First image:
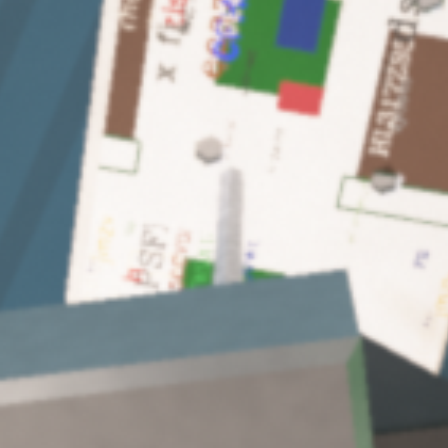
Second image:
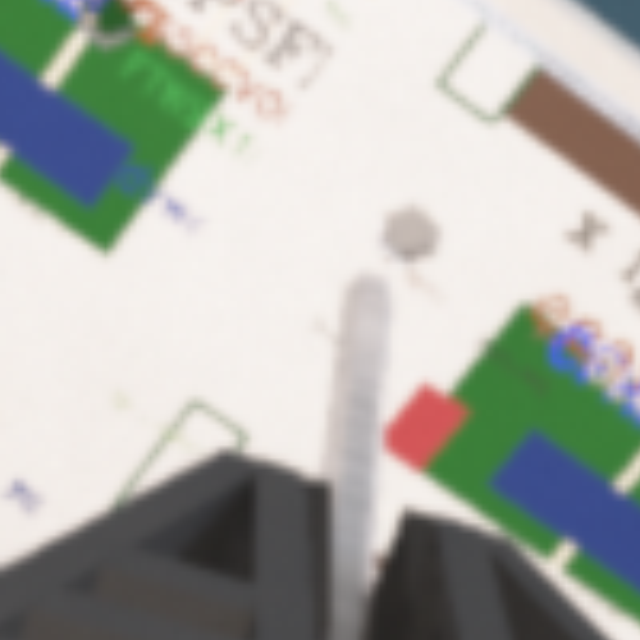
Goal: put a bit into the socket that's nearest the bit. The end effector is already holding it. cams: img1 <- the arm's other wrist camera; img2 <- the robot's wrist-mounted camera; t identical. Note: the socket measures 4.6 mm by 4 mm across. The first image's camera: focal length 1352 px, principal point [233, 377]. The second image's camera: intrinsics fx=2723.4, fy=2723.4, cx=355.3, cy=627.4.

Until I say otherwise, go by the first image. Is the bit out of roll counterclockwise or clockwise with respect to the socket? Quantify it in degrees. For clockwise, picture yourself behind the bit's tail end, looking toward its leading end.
Unclear from this view: probably between 8° counterclockwise and 38° counterclockwise. I'd look again from closer, or from another side.

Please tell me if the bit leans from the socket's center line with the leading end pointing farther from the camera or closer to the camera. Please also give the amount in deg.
closer, 2°
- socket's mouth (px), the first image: [210, 151]
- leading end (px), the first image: [232, 178]
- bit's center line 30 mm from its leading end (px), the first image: [228, 267]
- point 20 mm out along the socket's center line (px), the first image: [207, 198]
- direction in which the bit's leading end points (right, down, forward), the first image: [0.01, -0.49, 0.87]
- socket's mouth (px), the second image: [409, 236]
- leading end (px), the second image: [368, 294]
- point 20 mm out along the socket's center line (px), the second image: [412, 331]
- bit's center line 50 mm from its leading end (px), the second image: [339, 577]
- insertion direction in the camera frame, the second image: [0.01, -0.44, 0.90]
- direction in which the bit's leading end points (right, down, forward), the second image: [0.04, -0.42, 0.91]
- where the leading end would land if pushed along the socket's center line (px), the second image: [368, 263]
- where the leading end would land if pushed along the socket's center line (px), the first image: [232, 162]

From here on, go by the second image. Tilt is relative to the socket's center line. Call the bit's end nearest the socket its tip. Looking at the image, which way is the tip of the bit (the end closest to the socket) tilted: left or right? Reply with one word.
right

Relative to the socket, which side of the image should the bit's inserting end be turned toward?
Left
